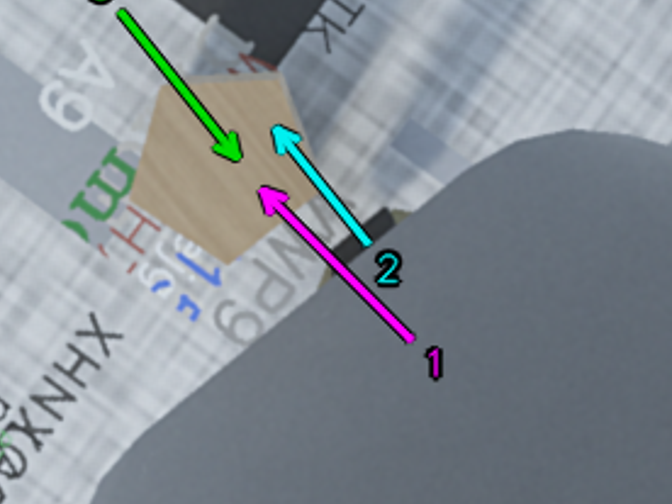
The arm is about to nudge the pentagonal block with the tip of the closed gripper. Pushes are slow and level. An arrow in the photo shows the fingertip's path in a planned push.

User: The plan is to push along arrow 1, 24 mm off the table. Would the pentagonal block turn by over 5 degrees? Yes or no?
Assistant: No
